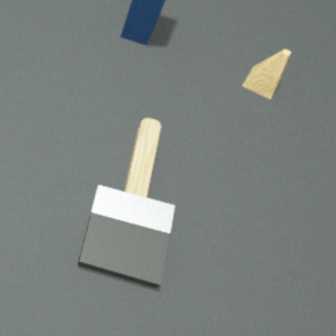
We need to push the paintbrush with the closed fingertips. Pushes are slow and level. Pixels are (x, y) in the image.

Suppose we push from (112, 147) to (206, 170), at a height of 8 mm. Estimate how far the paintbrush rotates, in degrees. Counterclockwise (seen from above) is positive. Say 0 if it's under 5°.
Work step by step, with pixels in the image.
In the image, it goes mostly right.
The center of mass is at (131, 210).
The push's line passes above the center of mass.
Pushing right, above the center of mass, turns it clockwise.
Answer: -44
